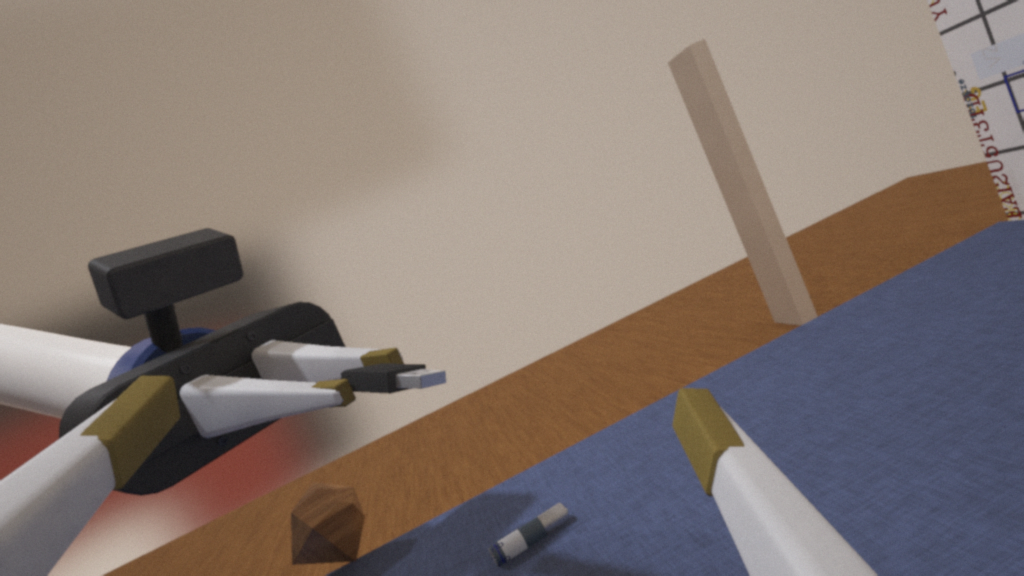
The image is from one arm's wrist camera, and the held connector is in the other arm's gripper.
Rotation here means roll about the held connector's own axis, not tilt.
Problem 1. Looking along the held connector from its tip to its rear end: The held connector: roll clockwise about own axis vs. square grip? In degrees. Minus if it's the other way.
+20
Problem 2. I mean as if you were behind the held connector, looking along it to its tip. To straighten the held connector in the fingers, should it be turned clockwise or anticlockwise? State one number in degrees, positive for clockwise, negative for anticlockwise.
+20
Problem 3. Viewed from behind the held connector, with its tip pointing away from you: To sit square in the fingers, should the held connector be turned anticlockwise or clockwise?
clockwise
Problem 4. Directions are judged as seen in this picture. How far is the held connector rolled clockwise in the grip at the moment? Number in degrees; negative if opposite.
+20
